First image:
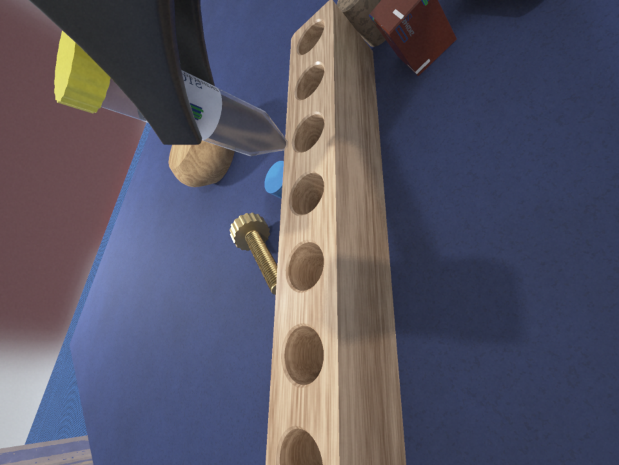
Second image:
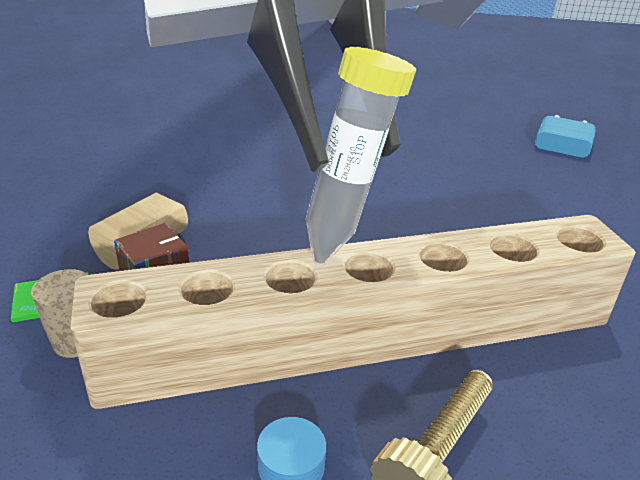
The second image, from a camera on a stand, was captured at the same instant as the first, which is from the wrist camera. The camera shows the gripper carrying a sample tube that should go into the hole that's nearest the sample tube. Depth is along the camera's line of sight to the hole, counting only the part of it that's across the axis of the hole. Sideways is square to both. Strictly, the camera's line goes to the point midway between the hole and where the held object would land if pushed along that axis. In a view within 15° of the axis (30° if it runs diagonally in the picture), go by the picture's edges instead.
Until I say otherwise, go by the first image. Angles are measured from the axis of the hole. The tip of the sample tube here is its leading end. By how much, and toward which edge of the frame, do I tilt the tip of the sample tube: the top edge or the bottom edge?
8° toward the bottom edge

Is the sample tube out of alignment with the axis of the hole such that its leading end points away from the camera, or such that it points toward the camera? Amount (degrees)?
away, 11 degrees

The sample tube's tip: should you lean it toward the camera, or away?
toward

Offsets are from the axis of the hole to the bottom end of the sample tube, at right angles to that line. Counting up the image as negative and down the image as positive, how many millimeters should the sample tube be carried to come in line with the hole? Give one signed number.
-10.2 mm

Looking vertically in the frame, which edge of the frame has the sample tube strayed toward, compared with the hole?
The bottom edge
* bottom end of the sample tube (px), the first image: (284, 145)
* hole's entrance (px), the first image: (307, 132)
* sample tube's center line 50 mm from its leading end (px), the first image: (169, 98)
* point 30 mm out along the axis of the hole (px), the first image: (254, 93)
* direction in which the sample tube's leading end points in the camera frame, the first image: [0.65, 0.07, 0.76]
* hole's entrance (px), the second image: (290, 275)
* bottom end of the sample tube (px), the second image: (319, 262)
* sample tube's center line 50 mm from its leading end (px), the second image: (357, 136)
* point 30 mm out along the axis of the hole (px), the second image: (291, 208)
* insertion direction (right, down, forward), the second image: [-0.03, 0.83, 0.56]
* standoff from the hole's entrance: 8.7 mm
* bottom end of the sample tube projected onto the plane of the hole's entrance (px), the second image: (318, 281)
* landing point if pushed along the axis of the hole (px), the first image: (298, 154)
